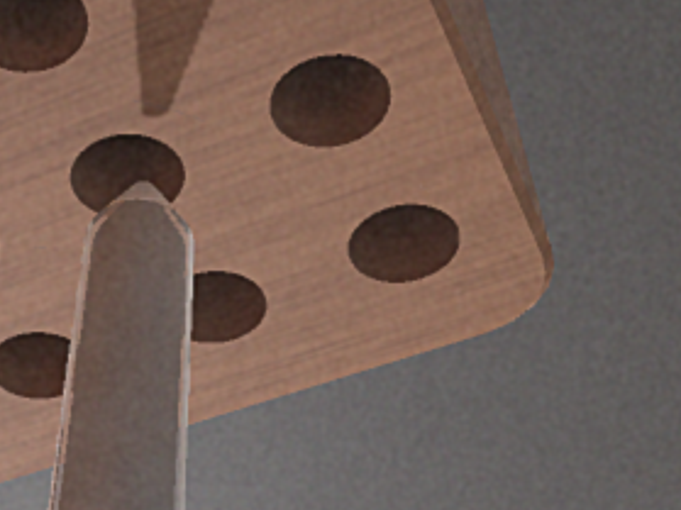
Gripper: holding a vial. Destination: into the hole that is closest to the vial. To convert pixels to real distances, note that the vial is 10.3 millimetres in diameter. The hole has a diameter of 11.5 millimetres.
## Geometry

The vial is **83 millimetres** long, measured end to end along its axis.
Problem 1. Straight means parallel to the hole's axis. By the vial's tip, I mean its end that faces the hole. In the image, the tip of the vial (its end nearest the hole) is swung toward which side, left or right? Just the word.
right
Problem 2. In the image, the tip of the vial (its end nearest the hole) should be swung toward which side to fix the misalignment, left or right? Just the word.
left
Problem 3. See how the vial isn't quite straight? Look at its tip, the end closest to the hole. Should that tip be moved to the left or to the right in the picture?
Left
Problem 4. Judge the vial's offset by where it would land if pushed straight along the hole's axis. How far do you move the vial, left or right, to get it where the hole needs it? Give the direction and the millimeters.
1.5 mm left
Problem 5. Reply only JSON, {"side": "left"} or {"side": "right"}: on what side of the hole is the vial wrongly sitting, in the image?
{"side": "right"}
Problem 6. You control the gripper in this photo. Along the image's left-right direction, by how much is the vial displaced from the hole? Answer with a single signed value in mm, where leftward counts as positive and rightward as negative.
-1.5 mm
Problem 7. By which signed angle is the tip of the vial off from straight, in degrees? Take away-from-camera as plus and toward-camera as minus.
+11°
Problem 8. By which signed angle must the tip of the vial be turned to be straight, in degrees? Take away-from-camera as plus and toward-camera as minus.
-11°
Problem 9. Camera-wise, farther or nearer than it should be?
Nearer
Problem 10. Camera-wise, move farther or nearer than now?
Farther
